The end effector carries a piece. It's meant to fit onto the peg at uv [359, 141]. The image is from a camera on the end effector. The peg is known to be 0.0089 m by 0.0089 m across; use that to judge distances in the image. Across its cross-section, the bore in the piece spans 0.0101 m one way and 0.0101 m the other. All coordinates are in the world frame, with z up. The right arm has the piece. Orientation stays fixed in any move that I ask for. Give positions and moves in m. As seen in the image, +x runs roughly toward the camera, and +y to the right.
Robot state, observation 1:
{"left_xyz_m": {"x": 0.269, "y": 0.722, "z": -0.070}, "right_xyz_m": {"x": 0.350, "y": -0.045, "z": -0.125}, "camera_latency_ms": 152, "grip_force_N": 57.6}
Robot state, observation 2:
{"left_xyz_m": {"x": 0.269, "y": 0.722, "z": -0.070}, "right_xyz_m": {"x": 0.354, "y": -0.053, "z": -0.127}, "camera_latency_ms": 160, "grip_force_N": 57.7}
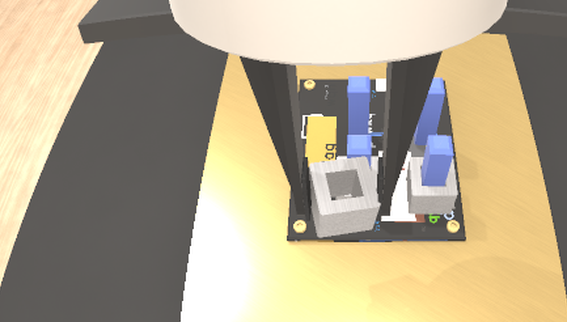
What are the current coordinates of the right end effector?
{"x": 0.354, "y": -0.053, "z": -0.127}

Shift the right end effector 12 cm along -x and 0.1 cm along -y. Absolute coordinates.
{"x": 0.234, "y": -0.054, "z": -0.127}
